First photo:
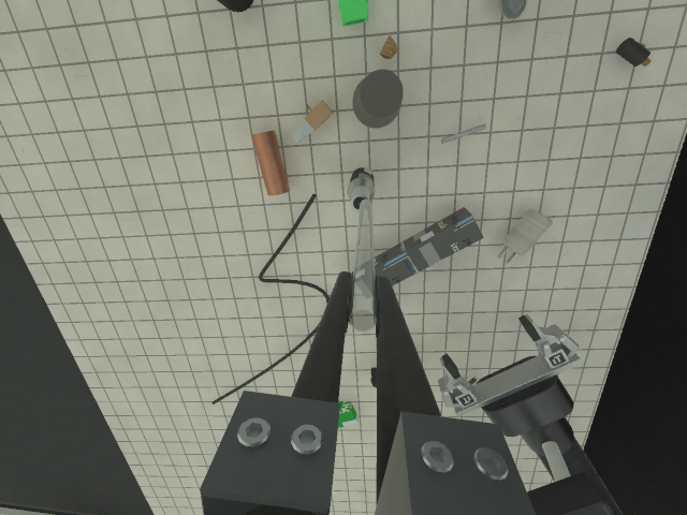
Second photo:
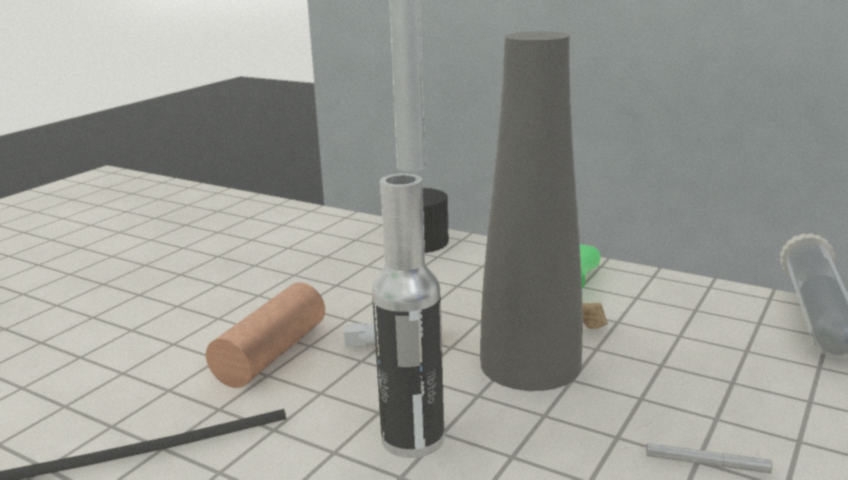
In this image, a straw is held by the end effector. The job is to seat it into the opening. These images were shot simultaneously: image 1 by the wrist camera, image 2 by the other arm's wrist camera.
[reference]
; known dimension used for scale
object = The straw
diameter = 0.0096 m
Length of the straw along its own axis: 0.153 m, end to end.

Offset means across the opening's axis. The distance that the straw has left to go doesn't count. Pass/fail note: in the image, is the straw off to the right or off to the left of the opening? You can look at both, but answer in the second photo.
Off to the right

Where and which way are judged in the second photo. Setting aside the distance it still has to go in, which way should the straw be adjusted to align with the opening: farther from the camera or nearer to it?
Farther

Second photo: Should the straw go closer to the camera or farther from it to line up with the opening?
Farther

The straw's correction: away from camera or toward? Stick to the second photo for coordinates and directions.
Away from the camera.
